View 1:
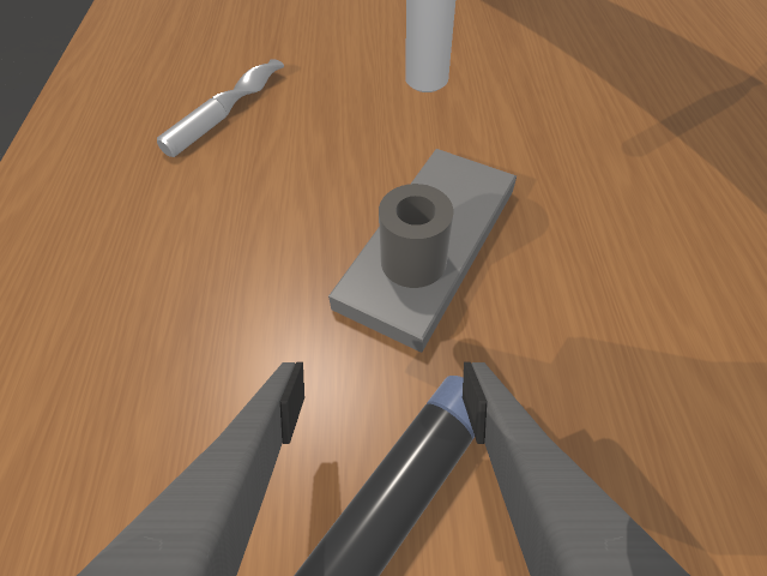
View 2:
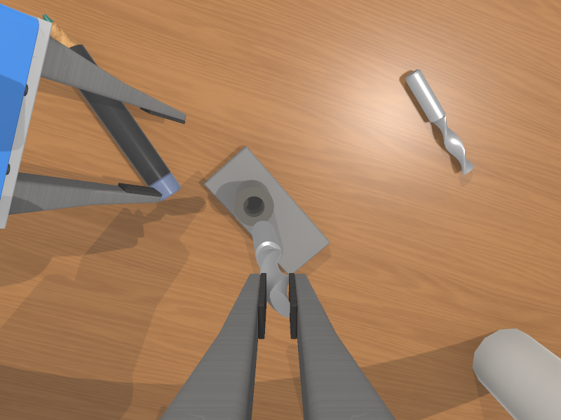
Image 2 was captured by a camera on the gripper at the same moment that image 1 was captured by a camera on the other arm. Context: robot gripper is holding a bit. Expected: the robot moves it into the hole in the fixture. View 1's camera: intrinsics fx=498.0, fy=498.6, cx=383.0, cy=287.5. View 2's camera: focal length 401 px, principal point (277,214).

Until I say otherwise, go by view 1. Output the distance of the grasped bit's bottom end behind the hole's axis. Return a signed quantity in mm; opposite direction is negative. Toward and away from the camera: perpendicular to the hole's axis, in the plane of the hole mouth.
+2.9
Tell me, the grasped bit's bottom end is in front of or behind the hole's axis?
behind
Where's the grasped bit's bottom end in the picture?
(426,82)
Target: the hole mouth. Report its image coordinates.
(415,210)
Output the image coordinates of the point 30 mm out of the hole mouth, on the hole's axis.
(419,134)
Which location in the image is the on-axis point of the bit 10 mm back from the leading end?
(428,44)
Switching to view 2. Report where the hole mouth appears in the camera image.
(253,206)
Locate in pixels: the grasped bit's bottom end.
(262,230)
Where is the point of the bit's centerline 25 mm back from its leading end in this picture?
(266,246)
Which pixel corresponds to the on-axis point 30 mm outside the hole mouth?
(256,219)
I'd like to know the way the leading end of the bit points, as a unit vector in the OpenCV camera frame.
[-0.11, -0.24, 0.97]
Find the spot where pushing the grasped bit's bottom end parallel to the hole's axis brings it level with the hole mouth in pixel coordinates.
(257,210)
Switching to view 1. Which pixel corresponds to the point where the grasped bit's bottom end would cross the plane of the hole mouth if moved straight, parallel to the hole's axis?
(420,203)
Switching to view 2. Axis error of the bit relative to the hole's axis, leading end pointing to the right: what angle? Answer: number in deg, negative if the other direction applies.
0.0
